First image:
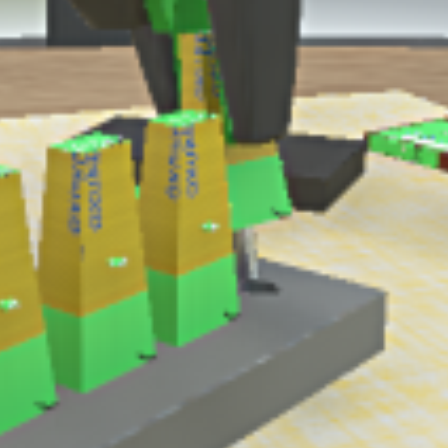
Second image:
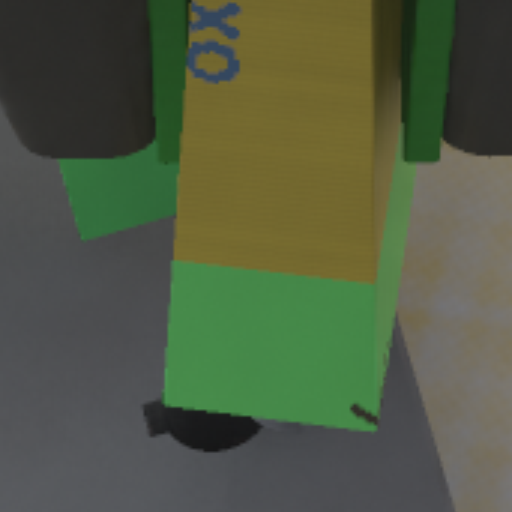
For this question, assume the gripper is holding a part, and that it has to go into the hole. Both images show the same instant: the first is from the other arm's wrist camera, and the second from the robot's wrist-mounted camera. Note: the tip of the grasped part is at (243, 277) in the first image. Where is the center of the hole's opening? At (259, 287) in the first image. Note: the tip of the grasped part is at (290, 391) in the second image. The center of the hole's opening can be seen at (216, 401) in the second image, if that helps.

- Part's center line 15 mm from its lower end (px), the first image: (234, 198)
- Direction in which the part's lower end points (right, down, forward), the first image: [0.10, 0.97, 0.24]
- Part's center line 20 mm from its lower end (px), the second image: (294, 176)
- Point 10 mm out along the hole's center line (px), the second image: (184, 311)
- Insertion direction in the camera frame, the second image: [0.19, 0.42, 0.89]
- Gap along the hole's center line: 1 mm
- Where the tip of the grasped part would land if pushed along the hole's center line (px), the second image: (291, 396)
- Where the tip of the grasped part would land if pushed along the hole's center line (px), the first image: (243, 280)
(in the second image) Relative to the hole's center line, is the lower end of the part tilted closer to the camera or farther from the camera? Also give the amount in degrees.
0.0°
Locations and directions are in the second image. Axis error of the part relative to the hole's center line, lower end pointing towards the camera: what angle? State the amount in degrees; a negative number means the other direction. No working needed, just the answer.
0.0
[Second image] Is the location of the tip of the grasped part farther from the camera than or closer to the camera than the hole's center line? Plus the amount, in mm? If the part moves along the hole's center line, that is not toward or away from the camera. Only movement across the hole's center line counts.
1 mm closer
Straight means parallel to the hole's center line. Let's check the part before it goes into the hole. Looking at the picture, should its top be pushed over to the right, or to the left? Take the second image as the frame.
Left
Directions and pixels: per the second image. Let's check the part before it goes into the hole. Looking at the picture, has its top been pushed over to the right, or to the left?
Right
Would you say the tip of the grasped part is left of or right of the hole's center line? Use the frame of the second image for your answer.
Right
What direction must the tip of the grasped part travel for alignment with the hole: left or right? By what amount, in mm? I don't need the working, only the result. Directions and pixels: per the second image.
4 mm left
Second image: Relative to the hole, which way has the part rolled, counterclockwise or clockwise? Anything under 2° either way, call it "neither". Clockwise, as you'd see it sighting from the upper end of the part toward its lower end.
Clockwise
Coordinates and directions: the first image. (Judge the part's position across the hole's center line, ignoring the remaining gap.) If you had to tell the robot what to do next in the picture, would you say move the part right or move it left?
I'd say move it right.
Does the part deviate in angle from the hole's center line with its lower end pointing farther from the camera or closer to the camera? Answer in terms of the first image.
Closer
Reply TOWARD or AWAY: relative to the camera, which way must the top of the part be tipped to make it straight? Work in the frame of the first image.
TOWARD
